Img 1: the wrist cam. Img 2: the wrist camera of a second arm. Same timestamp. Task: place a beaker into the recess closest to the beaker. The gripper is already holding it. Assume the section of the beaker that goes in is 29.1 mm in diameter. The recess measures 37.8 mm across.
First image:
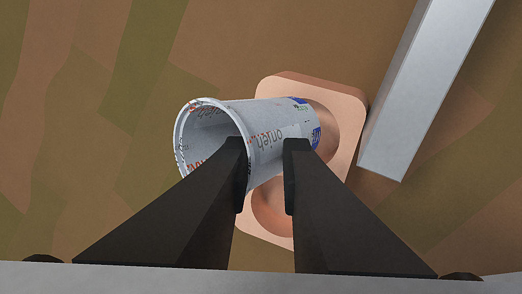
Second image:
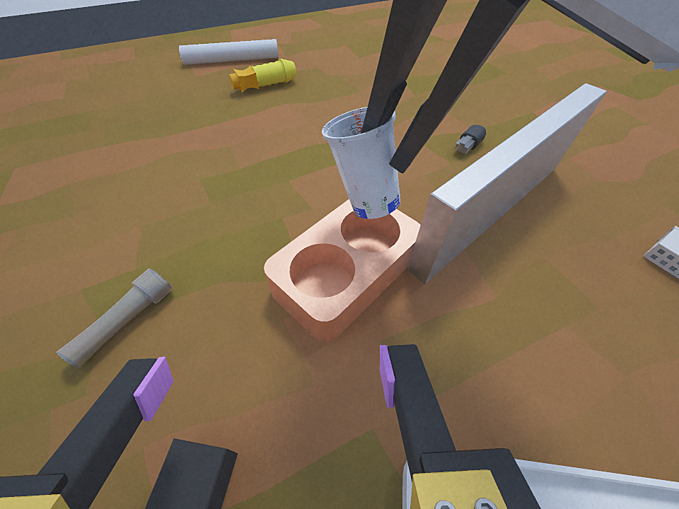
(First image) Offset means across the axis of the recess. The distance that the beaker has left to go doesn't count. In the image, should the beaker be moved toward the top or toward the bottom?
Bottom

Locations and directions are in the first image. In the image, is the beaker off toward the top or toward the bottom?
Top

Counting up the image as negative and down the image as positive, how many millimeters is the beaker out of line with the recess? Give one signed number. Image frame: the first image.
-7.3 mm

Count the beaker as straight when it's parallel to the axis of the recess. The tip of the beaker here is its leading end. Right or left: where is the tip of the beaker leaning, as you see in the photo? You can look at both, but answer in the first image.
right

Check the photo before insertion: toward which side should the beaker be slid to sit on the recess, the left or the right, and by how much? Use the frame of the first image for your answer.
The right, 1.3 mm

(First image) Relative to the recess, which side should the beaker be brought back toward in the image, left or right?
Right

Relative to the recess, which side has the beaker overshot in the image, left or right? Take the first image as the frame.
Left

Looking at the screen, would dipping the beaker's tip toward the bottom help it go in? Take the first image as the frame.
No

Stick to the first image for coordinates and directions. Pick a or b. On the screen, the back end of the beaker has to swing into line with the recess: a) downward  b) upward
a
